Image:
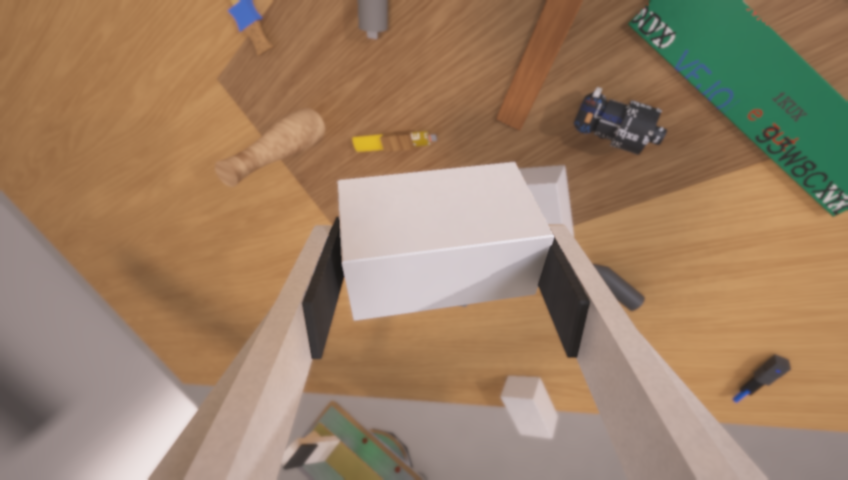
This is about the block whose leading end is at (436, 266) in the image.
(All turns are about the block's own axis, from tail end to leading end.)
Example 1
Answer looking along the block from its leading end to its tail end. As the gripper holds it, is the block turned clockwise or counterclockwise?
clockwise
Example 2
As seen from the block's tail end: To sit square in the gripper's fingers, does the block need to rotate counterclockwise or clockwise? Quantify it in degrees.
clockwise, 10°
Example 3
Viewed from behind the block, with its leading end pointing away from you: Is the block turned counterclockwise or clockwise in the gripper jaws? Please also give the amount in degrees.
counterclockwise, 10°
